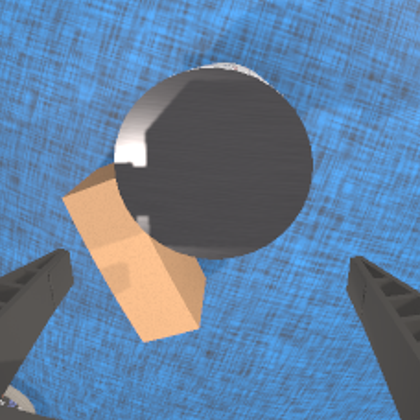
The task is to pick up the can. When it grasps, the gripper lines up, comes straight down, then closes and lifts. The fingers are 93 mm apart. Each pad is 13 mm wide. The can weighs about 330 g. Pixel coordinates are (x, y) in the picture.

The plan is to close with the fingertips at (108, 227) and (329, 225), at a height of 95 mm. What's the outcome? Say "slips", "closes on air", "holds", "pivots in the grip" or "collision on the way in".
slips
